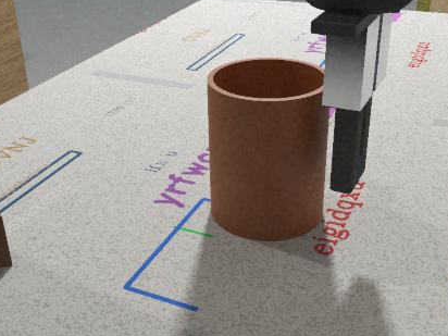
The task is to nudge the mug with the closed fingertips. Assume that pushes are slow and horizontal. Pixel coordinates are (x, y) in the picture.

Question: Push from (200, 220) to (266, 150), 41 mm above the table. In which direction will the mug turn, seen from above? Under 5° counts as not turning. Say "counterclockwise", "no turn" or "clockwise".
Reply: no turn
